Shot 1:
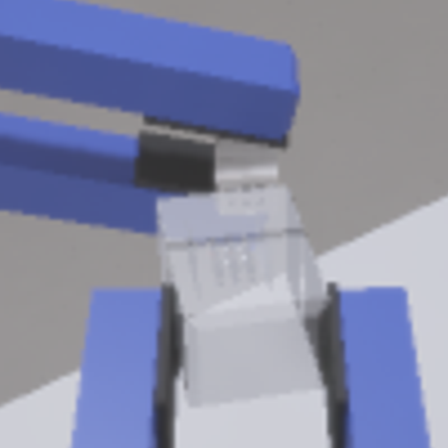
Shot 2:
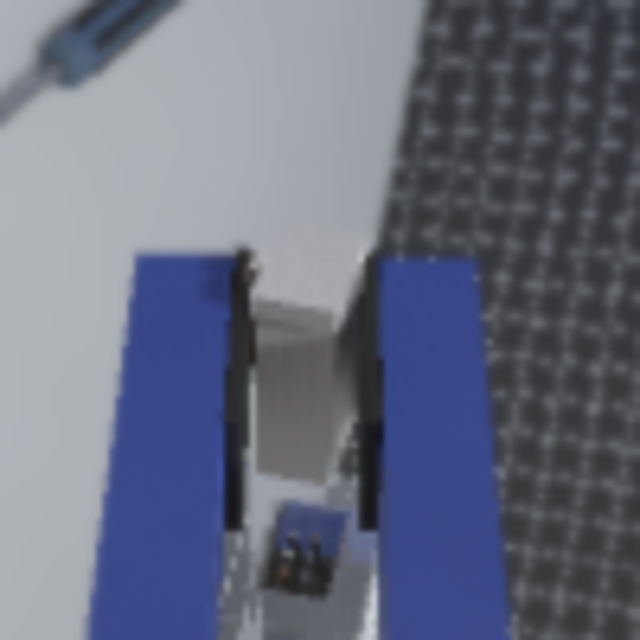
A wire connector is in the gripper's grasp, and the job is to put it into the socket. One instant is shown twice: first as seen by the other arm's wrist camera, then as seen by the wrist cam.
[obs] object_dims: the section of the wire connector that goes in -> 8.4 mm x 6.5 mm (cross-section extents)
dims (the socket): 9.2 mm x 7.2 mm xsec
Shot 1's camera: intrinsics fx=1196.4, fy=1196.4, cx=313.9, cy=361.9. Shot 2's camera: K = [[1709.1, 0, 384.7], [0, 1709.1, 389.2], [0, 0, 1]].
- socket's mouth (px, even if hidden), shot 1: (223, 237)
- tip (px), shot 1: (248, 196)
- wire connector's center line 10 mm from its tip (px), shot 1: (247, 154)
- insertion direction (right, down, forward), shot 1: [0.23, 0.67, -0.71]
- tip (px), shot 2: (306, 448)
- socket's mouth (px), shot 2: (298, 548)
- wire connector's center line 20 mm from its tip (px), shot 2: (309, 273)
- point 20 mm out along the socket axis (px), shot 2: (291, 421)
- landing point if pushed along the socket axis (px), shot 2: (308, 501)
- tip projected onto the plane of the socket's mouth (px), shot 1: (260, 234)

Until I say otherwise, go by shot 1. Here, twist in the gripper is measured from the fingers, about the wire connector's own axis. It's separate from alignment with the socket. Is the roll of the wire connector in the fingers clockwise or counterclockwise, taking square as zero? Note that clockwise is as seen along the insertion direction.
clockwise

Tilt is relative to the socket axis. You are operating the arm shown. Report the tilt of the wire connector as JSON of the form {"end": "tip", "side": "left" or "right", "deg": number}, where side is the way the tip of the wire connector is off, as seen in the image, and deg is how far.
{"end": "tip", "side": "left", "deg": 10}

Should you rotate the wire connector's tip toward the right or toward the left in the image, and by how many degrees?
Toward the right, 10°

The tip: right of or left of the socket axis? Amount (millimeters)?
right, 4.8 mm

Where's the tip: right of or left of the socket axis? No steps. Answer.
right

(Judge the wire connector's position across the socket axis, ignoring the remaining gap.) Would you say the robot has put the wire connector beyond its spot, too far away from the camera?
Yes
